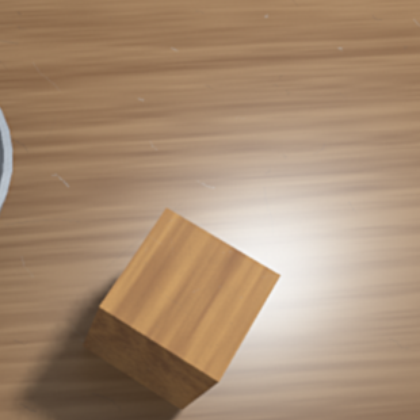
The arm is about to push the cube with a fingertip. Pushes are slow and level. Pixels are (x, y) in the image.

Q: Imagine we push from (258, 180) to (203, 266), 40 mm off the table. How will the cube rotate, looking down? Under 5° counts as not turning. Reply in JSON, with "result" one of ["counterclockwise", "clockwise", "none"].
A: {"result": "none"}

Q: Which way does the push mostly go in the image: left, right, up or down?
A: down
